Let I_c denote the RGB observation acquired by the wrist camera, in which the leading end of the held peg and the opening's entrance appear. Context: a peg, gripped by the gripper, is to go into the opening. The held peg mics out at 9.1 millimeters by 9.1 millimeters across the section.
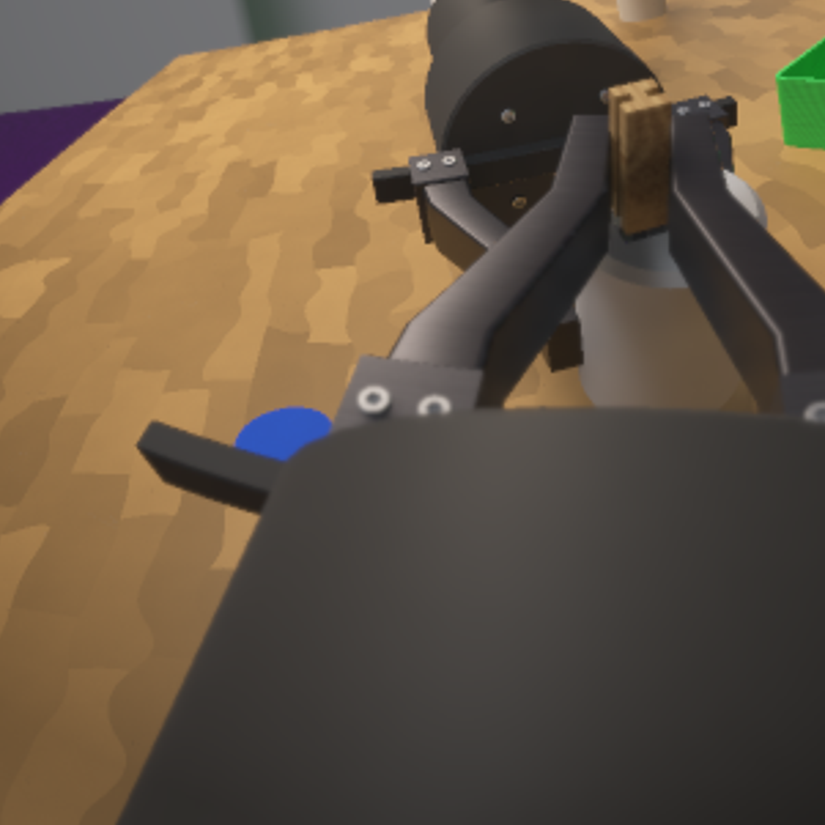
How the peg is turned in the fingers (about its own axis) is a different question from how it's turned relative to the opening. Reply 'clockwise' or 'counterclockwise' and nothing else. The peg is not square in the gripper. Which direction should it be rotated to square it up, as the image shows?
clockwise

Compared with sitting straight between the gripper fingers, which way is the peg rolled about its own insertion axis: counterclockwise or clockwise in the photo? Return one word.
counterclockwise

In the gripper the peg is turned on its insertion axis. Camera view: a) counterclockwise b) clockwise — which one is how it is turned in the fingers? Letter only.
a
